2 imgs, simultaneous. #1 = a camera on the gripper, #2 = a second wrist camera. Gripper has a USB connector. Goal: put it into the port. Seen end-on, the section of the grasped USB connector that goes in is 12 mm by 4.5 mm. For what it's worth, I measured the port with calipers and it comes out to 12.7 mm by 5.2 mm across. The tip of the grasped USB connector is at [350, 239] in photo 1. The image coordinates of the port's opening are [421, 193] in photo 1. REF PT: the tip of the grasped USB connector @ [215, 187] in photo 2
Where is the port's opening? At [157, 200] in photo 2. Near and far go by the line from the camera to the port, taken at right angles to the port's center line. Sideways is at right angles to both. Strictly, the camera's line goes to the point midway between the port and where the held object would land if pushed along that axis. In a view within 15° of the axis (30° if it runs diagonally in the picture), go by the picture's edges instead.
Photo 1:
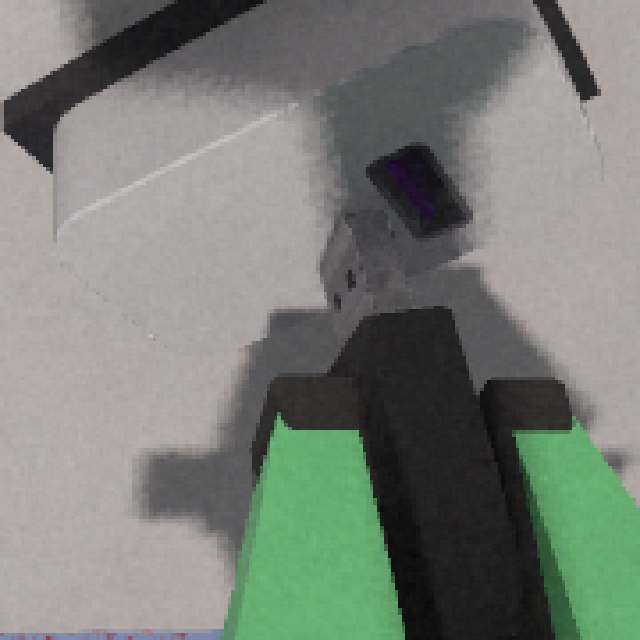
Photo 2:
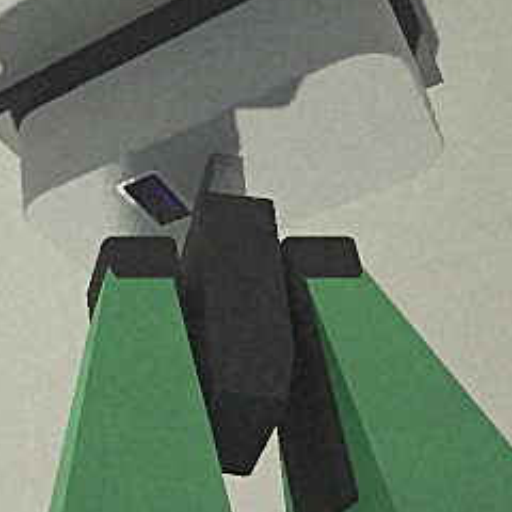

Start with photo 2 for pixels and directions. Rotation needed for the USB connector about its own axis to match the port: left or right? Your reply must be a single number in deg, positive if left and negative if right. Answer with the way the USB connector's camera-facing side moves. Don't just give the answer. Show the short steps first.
Across its tip, its midline runs from [199, 185] to [231, 189]
Matched to the port, that would run from [200, 193] to [230, 181]
So it's rolled about 39° right
So: 39

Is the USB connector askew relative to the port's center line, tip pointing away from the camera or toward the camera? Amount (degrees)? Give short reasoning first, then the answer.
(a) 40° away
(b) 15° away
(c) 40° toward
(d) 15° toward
If it were straight, the USB connector would be seen about 54° from end-on
It's seen about 39° from end-on
Its rear end leans 54 - 39 = 15° toward the camera, so its tip points away from the camera
So: b

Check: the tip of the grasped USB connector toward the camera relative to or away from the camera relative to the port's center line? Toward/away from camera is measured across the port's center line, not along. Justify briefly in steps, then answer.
Photo 2: tip at [215, 187], port at [157, 200]
Photo 1: tip at [350, 239], port at [421, 193]
Let g be the gap along the axis, d the offset away from photo 2's camera, and s the offset to the right in photo 2
s ≈ 8.2 mm
In photo 2 it looks -0.4 mm out along the axis: 0.81 g + 0.58 d - 0.02 s = -0.4
In photo 1 it looks 2.7 mm out along the axis: 0.76 g - 0.65 d - 0.06 s = 2.7
Solving: g = 1.8 mm, d = -2.9 mm
So: toward

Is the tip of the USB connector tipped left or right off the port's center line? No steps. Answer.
right

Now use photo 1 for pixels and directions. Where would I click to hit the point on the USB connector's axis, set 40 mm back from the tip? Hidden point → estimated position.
[451, 620]

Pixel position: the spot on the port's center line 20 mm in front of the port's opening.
[461, 354]

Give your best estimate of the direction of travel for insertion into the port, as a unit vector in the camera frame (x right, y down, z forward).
[0.00, -0.87, 0.50]

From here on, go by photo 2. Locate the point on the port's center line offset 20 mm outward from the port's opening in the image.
[176, 318]

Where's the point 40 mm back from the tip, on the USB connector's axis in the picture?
[231, 413]

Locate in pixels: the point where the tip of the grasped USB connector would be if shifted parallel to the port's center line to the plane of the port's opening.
[213, 177]

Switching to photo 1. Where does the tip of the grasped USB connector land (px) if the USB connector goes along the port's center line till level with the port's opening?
[347, 226]

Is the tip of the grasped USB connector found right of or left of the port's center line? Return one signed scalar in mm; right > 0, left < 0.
-8.3
